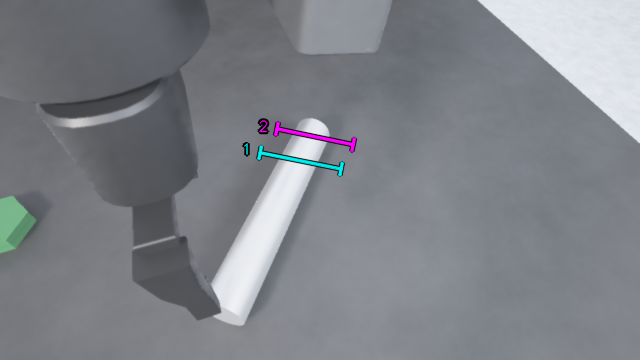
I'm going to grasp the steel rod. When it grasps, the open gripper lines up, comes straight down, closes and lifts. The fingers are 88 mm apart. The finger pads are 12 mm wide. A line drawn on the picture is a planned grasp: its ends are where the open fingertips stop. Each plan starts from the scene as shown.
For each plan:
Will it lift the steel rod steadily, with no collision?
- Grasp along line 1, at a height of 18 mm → No.
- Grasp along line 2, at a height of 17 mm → No.
